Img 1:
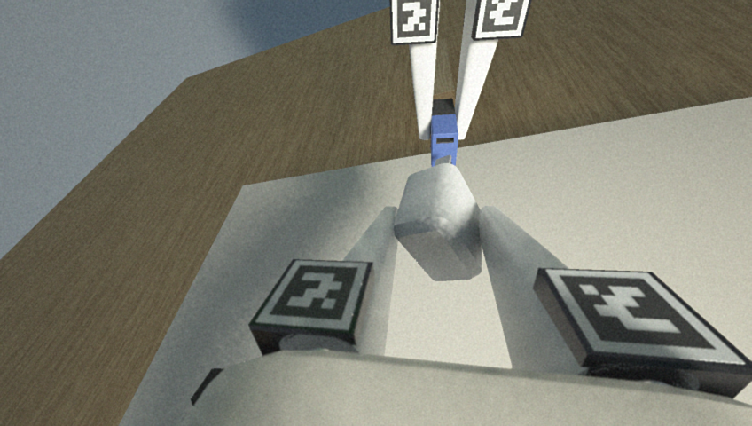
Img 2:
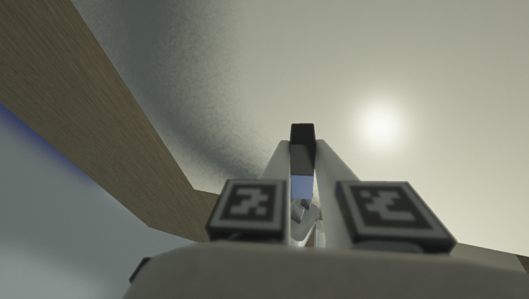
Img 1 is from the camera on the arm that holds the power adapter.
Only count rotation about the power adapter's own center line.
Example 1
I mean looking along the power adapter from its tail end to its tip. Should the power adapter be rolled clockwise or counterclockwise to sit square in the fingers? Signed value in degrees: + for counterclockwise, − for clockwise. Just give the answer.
-27.6
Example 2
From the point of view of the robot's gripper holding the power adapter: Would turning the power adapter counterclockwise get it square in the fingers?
No
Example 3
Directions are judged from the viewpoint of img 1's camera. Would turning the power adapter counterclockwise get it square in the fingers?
No
